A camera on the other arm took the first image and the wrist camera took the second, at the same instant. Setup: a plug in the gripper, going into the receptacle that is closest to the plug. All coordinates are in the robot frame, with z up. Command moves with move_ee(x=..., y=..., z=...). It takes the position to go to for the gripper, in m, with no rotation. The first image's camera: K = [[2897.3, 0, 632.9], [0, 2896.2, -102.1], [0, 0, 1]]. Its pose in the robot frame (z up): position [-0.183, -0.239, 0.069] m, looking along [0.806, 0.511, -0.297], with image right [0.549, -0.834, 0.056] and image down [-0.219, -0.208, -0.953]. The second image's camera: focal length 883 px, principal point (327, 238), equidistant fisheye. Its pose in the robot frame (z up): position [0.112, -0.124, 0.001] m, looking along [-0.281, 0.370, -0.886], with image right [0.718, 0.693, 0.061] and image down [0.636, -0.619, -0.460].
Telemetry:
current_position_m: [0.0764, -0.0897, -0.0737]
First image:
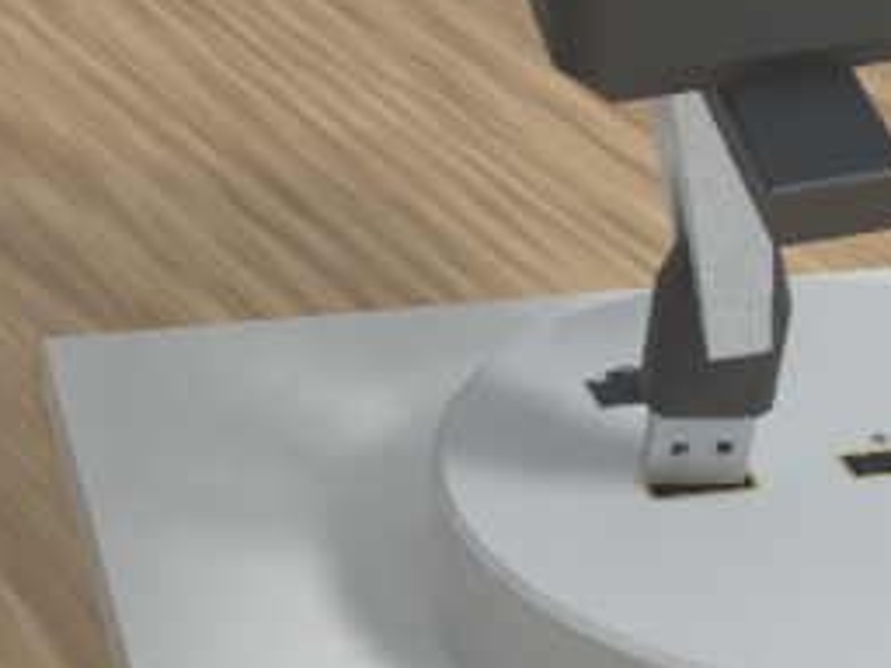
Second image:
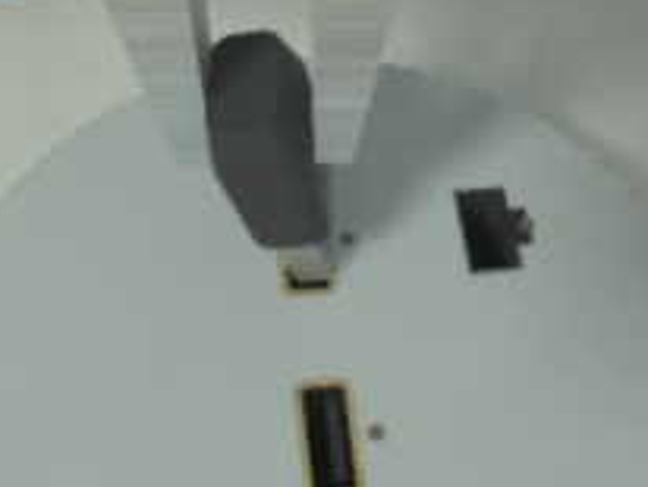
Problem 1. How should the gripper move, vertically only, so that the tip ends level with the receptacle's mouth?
move_ee(x=0.0764, y=-0.0897, z=-0.0745)
